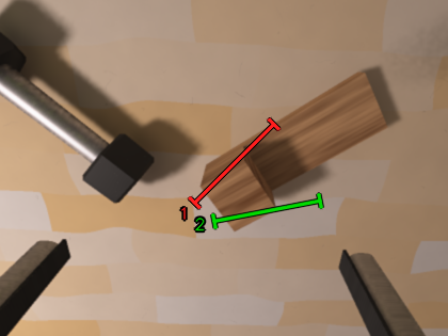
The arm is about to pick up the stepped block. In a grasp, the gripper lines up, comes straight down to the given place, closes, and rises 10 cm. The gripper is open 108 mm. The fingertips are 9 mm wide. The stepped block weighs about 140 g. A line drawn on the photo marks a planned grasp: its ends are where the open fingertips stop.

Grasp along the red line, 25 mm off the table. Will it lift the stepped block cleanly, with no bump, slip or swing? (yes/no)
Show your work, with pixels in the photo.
Open fingertips: (194, 202) and (273, 124)
Way in: clear.
The fingers overlap it by 28 mm from their tips.
Width at the pads: 47 mm
Once gripped, the pads press on it about 5° from head-on.
Weight: about 140 g
Center of mass: (270, 163), 39 mm horizontally from the middle of where it's gripped
The pads can hold that.
Answer: yes
